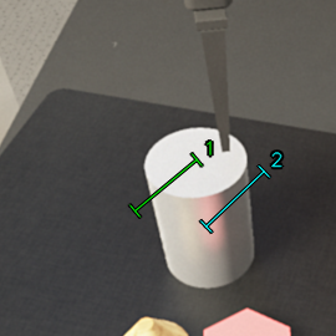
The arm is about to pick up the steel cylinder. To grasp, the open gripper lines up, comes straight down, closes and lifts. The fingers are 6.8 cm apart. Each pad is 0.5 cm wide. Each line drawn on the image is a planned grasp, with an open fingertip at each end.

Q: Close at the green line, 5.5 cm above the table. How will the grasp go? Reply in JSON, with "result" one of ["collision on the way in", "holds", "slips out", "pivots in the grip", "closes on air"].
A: {"result": "slips out"}
